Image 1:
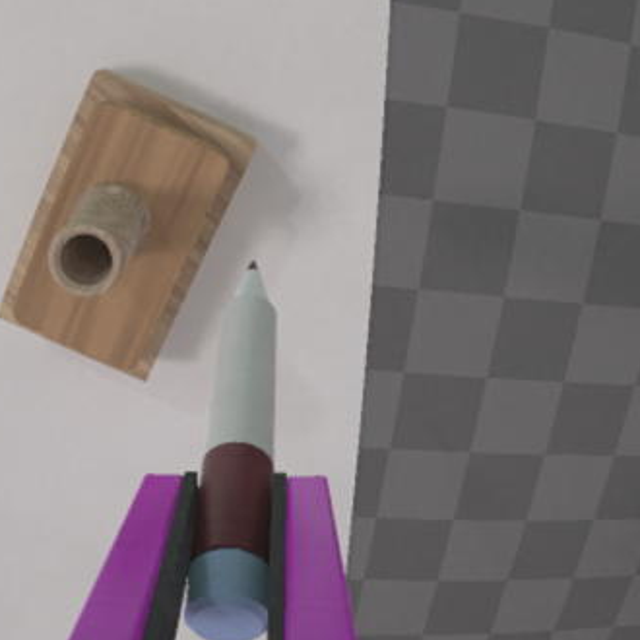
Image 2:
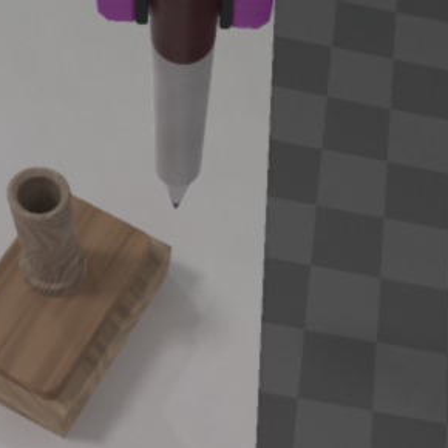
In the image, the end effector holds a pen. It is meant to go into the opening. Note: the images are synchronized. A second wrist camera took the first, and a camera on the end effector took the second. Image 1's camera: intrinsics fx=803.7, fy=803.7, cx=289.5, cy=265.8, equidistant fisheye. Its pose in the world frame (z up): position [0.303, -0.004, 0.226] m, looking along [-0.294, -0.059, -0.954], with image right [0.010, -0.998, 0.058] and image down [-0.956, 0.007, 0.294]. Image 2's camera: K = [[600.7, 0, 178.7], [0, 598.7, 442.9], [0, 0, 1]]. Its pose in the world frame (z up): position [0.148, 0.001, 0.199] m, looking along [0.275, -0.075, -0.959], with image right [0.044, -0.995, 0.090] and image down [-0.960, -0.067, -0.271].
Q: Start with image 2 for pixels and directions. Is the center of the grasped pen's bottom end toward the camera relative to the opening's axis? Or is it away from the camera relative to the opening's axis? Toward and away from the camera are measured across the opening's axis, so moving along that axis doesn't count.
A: Toward
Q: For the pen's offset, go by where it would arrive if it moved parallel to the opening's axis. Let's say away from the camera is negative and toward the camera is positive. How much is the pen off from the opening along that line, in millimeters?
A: +4.5 mm
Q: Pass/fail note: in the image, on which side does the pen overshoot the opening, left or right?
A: Right
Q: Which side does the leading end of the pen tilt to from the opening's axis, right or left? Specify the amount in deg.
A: Right, 4.4°
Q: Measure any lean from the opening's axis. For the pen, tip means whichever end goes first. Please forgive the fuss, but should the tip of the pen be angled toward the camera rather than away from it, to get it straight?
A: Yes
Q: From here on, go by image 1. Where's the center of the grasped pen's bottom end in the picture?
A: (253,263)
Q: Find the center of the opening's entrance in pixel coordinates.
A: (85,261)
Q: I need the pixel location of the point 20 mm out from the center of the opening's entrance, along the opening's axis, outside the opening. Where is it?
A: (66,291)
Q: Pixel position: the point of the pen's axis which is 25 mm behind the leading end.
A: (248,328)
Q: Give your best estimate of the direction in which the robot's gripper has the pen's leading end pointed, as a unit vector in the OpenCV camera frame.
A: [0.00, -0.49, 0.87]
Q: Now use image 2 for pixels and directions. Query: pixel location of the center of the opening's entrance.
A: (38,192)
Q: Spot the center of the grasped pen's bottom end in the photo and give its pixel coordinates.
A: (175,206)
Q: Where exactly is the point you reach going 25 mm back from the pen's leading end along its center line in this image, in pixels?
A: (178,156)
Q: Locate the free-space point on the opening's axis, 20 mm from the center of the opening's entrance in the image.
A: (27,134)
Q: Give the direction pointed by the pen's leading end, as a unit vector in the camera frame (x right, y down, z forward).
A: [-0.02, 0.06, 1.00]
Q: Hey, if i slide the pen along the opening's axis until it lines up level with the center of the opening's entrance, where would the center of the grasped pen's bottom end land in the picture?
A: (175,207)
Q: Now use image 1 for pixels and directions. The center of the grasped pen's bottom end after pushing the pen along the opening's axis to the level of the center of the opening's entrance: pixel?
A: (253,262)
